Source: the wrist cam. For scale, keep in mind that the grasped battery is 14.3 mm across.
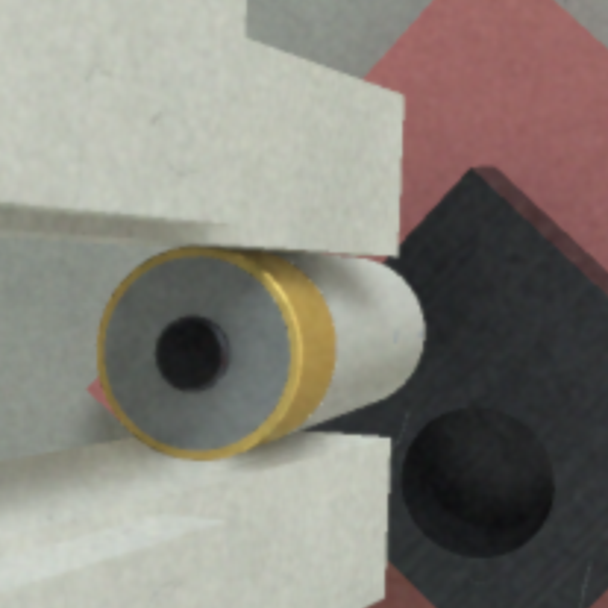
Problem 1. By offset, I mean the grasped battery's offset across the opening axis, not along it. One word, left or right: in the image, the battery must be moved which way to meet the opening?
right
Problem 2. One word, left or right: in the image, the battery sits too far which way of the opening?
left
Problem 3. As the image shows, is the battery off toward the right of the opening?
No
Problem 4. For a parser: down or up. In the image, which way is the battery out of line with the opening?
up
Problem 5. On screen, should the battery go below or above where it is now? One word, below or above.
below
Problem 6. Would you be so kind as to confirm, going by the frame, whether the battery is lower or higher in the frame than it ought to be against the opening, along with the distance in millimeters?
Higher, 19.5 mm
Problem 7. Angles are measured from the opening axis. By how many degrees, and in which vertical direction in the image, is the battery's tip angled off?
4.8° down
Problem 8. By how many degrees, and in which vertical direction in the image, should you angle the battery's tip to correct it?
4.8° up
